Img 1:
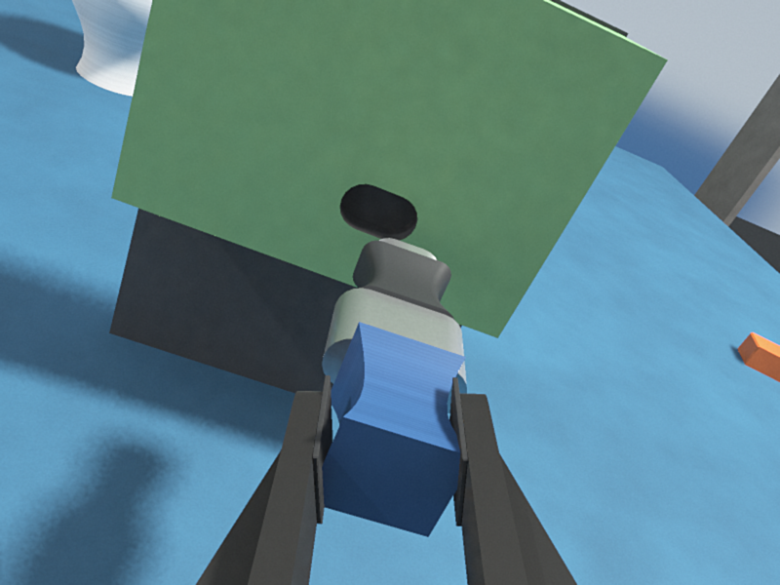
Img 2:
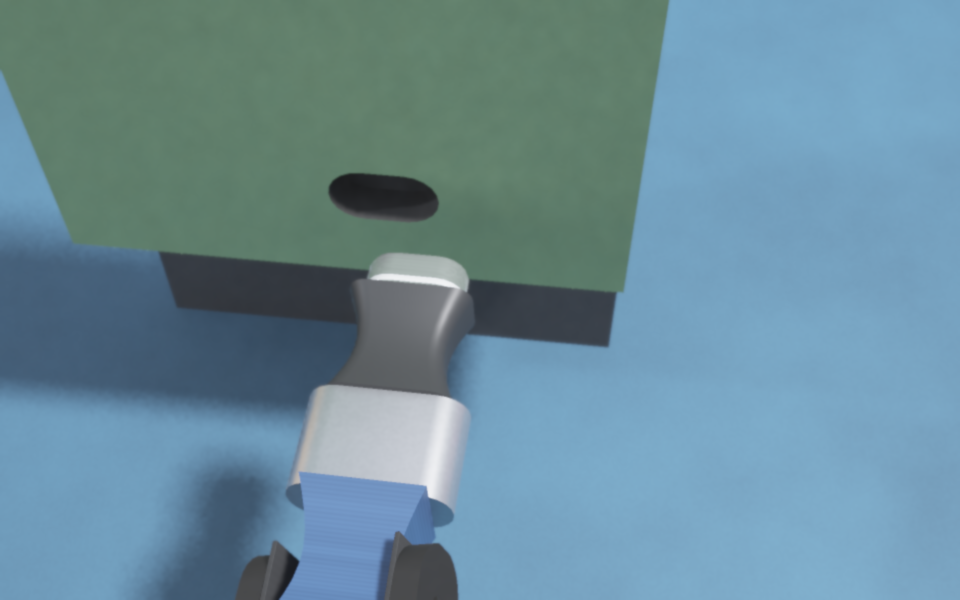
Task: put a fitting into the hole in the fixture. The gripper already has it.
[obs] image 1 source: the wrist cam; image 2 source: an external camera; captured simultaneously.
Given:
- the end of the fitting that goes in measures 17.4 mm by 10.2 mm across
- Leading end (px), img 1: (402, 261)
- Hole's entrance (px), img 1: (378, 213)
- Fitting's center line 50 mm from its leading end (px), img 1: (393, 395)
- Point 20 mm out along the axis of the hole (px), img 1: (376, 249)
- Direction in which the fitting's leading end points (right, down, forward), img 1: [0.05, -0.50, 0.87]
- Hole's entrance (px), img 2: (383, 198)
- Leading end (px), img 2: (420, 271)
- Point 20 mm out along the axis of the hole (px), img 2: (365, 288)
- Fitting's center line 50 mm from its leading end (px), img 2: (363, 533)
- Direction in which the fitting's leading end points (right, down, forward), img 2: [0.15, -0.81, 0.57]
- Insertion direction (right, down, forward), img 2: [0.11, -0.81, 0.58]
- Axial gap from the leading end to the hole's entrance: 12.3 mm
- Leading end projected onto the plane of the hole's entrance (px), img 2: (429, 216)
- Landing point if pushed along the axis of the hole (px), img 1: (402, 238)
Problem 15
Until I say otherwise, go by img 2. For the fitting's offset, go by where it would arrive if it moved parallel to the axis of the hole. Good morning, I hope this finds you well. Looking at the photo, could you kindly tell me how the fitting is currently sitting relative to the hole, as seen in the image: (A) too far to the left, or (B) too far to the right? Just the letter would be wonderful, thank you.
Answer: B
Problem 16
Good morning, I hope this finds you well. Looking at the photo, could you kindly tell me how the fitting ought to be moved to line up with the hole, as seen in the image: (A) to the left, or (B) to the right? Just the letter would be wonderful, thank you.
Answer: A
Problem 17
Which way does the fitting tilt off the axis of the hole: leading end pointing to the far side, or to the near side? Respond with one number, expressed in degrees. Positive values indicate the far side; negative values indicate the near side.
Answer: -1
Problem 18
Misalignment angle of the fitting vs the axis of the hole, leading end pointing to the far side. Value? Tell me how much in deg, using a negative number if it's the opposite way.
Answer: -1
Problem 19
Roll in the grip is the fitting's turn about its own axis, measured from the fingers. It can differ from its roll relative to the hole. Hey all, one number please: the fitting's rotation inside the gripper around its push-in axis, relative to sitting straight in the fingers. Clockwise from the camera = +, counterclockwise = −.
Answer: 19°
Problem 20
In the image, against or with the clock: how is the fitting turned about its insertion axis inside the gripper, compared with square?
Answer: with the clock
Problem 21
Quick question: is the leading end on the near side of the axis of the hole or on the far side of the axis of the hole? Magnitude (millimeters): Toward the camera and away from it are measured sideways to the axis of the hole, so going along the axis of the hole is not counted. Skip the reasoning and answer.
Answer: Far side, 2.8 mm
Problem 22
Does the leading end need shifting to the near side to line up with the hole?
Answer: Yes
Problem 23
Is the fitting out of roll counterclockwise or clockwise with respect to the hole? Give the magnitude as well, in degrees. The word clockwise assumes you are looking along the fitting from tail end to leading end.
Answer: Counterclockwise, 3°
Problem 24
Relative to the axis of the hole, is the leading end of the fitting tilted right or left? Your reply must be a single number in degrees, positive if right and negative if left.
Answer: 2
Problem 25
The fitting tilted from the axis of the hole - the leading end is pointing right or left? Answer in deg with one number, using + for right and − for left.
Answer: 2
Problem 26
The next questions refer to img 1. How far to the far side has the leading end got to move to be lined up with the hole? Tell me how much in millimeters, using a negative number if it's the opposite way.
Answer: -6.8
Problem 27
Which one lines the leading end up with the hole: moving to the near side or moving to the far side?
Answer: Near side
